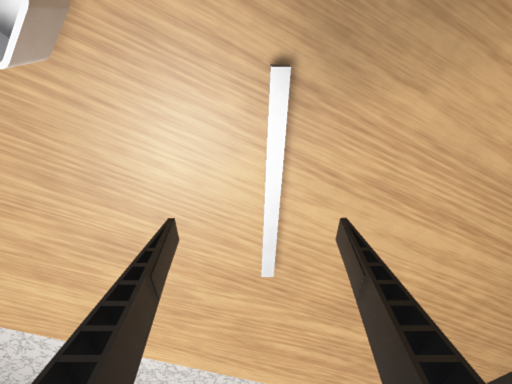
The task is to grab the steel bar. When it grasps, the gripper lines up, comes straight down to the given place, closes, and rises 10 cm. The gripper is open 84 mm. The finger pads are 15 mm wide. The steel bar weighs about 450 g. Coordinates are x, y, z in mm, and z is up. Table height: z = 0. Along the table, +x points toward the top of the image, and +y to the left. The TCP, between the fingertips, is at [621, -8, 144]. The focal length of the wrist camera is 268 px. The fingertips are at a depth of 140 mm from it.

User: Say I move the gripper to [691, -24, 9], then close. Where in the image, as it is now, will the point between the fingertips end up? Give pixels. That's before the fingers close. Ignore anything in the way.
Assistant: [278, 51]

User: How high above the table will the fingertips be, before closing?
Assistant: 9 mm

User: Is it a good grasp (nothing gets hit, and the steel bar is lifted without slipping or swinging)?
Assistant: No.
